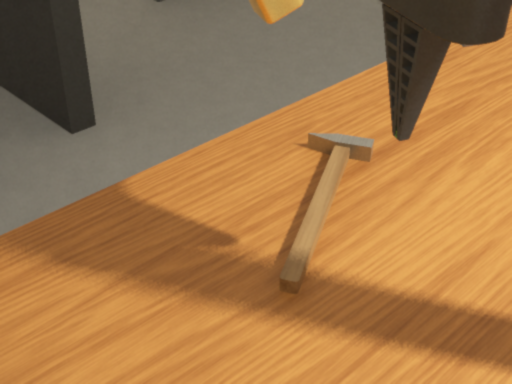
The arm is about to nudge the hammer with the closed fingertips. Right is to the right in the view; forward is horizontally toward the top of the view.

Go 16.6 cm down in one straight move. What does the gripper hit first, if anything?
The table
